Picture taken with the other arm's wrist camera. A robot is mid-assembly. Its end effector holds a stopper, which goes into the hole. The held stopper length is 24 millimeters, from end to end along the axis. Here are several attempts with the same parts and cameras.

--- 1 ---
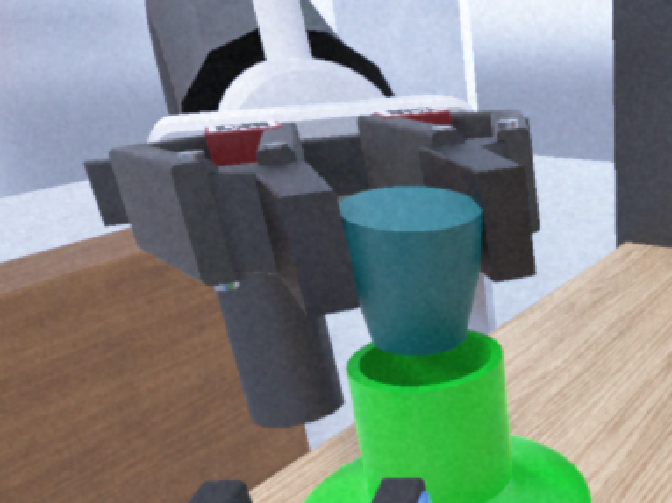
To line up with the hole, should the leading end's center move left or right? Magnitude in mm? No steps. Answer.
1 mm right
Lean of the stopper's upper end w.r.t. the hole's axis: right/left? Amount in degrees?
3.2 degrees right
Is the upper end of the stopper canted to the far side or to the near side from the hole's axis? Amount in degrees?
4.5 degrees to the near side
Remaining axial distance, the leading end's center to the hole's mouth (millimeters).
2 mm

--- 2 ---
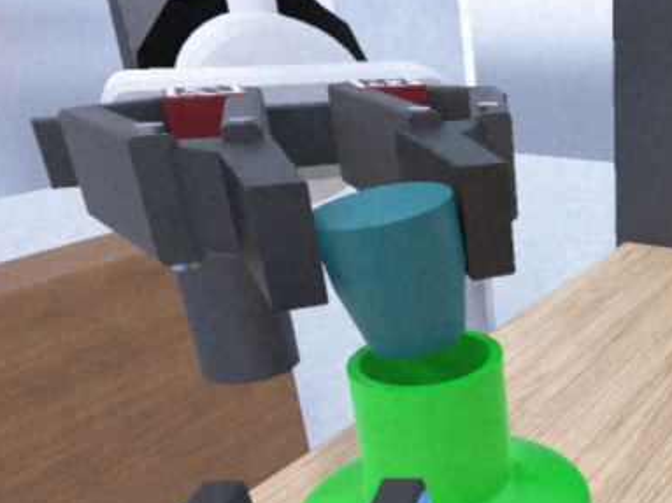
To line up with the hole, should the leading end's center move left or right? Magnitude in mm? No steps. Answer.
1 mm right
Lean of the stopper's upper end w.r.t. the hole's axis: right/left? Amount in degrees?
7.7 degrees left
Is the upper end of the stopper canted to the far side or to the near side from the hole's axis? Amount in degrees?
1.3 degrees to the near side
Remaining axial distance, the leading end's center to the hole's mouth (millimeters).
4 mm

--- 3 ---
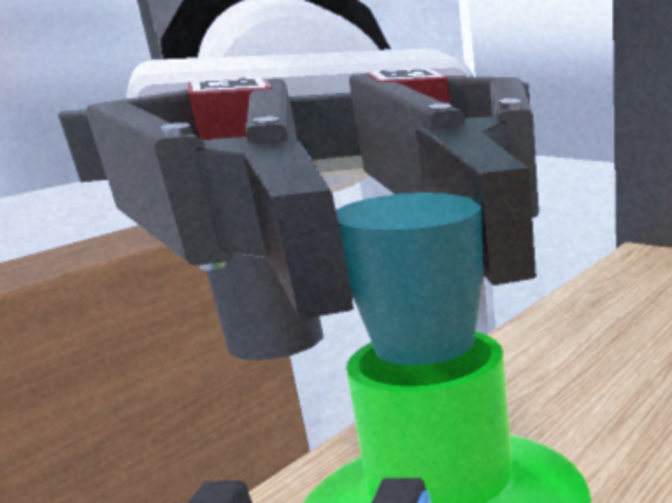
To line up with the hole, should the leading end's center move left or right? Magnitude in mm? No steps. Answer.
0 mm
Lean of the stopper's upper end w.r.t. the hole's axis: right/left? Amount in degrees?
0.1 degrees left
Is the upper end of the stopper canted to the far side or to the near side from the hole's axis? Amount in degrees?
0.2 degrees to the far side
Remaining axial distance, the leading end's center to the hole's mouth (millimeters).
2 mm
